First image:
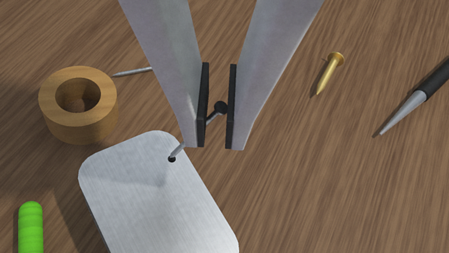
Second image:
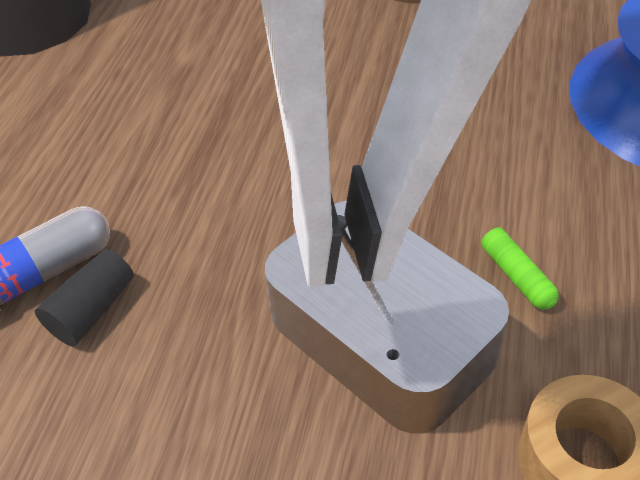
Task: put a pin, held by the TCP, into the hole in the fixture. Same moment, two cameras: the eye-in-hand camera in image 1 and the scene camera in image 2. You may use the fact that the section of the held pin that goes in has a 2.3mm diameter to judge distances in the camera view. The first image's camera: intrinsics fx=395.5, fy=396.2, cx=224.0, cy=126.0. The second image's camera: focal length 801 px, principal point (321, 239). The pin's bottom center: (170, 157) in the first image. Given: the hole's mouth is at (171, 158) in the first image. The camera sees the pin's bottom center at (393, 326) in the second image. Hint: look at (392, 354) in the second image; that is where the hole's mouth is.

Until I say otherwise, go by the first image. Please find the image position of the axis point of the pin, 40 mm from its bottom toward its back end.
(210, 118)
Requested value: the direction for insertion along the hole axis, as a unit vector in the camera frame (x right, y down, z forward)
[-0.17, 0.52, 0.84]
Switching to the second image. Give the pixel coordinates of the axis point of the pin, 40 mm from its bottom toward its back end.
(347, 244)
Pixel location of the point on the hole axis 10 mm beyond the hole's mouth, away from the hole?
(393, 335)
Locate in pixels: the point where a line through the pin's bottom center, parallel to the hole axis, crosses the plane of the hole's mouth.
(392, 343)
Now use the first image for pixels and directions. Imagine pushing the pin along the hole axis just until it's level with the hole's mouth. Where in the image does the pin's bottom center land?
(169, 166)
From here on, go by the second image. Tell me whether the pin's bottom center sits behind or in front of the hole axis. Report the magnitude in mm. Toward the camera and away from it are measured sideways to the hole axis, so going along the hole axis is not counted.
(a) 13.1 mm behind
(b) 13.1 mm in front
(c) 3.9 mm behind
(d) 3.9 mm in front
c
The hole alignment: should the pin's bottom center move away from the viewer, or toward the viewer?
toward
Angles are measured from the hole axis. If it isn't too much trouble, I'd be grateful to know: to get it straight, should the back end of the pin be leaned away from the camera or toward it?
Away
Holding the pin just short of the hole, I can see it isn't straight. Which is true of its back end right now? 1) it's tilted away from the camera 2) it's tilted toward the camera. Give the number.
2
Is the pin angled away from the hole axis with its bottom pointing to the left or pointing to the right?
right
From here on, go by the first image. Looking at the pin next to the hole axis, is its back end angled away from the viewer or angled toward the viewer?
toward
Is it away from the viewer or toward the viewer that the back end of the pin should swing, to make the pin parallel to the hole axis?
away
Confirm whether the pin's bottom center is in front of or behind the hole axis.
in front
